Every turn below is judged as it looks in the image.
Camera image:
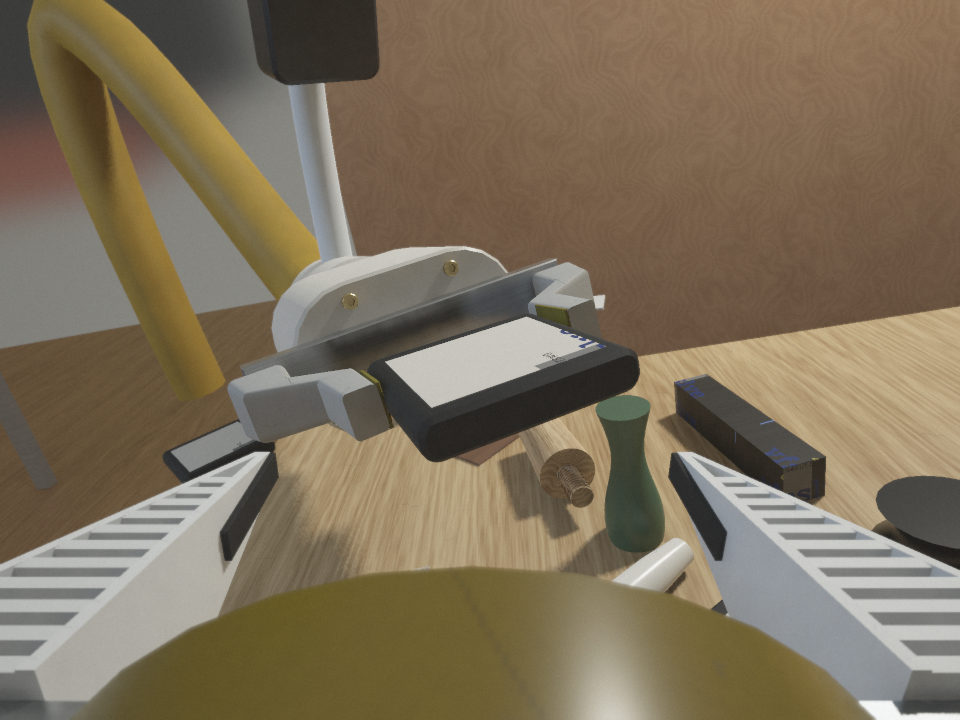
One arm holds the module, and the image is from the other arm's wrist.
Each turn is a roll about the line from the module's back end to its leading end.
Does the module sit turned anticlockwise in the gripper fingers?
no
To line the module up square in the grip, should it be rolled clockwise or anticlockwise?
anticlockwise
